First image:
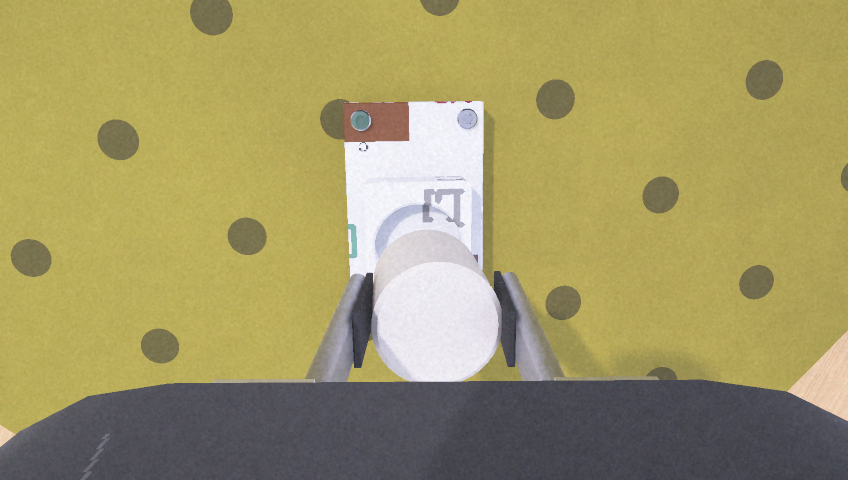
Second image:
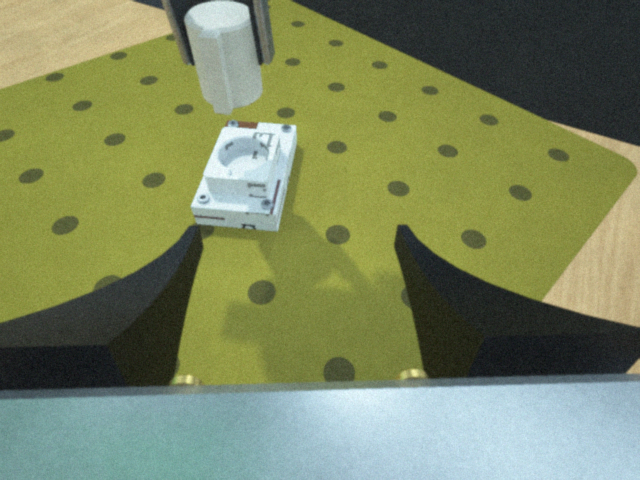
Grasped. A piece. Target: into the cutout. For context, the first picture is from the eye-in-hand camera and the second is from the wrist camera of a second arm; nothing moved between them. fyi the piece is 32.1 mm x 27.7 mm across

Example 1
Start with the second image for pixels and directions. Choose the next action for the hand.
It's lined up and straight, so push it straight in.
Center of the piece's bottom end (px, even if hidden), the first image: [426, 280]
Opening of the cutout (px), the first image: [418, 248]
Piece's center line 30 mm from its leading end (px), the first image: [436, 320]
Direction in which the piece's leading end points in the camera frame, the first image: [-0.07, -0.23, 0.97]
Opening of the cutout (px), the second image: [243, 152]
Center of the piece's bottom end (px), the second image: [233, 93]
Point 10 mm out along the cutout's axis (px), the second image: [240, 137]
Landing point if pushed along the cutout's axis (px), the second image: [243, 152]
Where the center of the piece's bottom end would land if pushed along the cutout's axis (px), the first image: [418, 248]

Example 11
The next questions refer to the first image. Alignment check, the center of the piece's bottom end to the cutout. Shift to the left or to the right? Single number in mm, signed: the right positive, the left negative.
0.0
